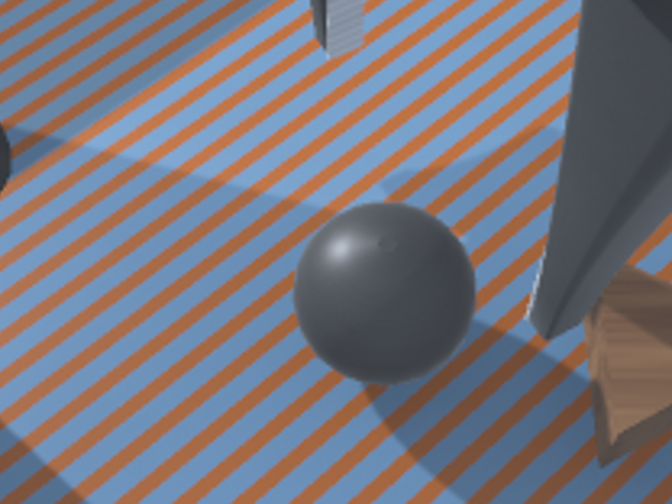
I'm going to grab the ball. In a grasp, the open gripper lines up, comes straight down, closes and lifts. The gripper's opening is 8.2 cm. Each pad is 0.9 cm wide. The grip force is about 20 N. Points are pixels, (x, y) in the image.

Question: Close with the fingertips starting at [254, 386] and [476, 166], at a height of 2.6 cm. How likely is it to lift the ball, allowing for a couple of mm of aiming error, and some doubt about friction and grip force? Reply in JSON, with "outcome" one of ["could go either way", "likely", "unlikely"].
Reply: {"outcome": "likely"}
